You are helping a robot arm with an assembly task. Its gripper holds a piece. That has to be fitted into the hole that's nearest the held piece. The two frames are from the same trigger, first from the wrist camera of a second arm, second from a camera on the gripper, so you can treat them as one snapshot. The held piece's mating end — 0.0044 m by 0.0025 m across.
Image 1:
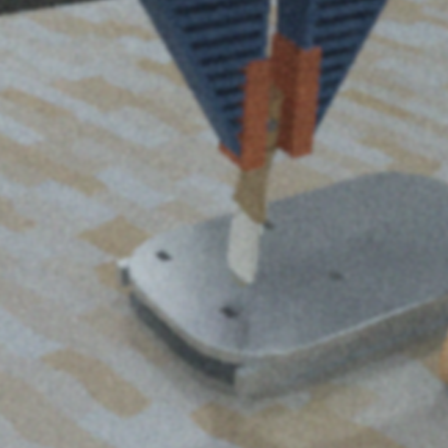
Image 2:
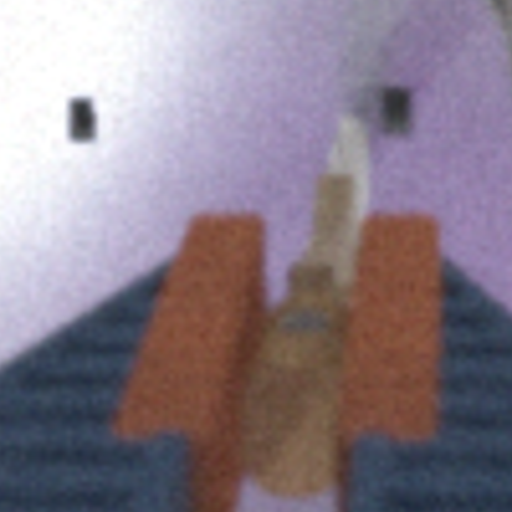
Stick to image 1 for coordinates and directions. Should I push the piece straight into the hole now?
Not yet. Swing the piece's rear end 5° to the left and 9° away from the viewer, pivoting on its tip. Move the piece 1.8 mm to the left and 4.7 mm toward the viewer. Then slide it straight in.
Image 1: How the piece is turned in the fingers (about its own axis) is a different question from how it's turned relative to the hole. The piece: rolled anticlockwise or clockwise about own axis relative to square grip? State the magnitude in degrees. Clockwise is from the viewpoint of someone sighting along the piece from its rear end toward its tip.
Hard to tell from this view: probably between 9° clockwise and 19° anticlockwise. A closer look or another angle would help.
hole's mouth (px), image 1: (228, 312)
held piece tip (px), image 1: (236, 300)
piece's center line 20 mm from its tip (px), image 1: (245, 235)
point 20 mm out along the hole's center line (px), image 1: (229, 238)
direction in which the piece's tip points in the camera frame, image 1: [-0.18, 0.68, 0.71]
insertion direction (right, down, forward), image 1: [-0.08, 0.79, 0.61]
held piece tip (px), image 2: (356, 143)
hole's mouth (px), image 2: (396, 111)
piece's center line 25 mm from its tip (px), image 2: (337, 233)
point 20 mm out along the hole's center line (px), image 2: (387, 218)
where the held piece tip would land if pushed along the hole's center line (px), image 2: (357, 140)
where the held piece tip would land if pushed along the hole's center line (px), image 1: (236, 301)
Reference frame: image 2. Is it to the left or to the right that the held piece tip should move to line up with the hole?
right
